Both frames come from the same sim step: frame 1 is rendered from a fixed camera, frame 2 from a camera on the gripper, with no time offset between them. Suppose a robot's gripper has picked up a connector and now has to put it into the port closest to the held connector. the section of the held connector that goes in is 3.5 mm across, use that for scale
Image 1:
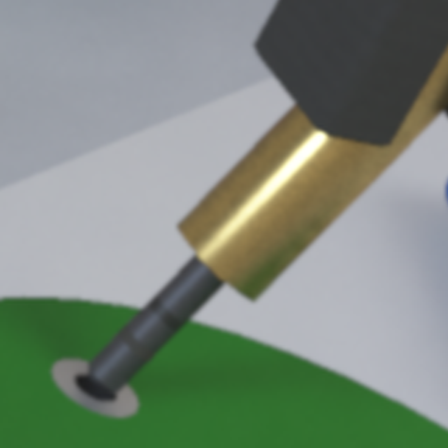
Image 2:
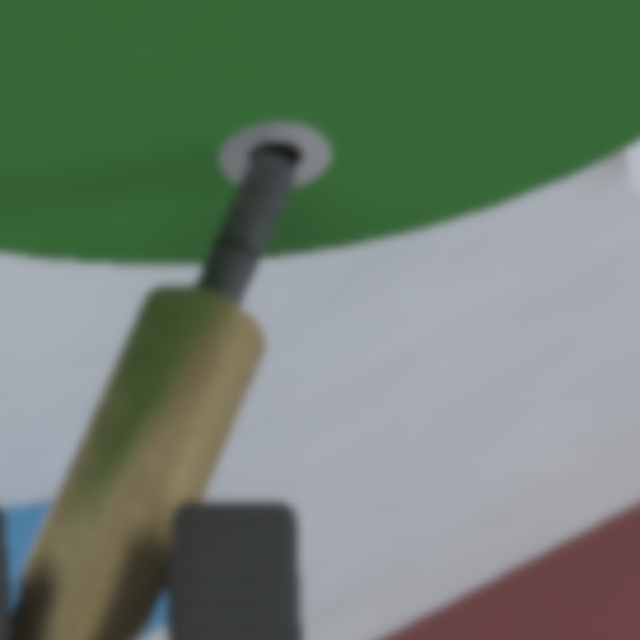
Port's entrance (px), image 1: (95, 388)
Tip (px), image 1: (98, 382)
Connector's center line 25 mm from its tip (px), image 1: (310, 166)
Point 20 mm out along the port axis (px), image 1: (198, 189)
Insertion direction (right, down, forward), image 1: [-0.43, 0.78, 0.46]
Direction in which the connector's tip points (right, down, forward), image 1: [-0.70, 0.69, 0.19]
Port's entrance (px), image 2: (275, 156)
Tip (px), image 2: (274, 164)
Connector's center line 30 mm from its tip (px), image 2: (117, 524)
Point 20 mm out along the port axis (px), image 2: (284, 409)
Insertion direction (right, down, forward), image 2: [0.00, -0.93, 0.36]
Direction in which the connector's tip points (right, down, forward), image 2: [0.37, -0.86, 0.34]
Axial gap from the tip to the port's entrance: 0.6 mm
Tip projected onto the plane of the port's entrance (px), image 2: (274, 156)
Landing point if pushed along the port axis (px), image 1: (95, 388)

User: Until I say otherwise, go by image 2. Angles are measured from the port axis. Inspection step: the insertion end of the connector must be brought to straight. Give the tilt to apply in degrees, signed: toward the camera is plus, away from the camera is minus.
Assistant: 3°

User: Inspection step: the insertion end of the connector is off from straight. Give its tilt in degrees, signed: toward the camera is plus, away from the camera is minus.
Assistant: -3°
